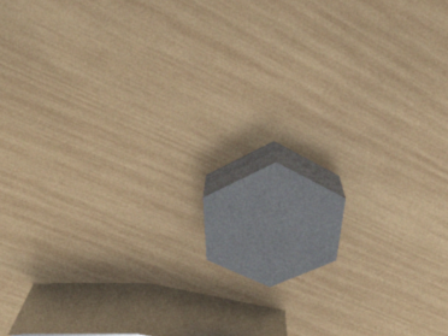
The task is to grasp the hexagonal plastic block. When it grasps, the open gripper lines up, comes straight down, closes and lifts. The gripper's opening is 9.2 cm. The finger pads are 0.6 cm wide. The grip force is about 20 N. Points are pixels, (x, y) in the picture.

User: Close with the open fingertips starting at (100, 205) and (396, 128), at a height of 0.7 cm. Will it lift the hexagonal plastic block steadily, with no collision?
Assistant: No
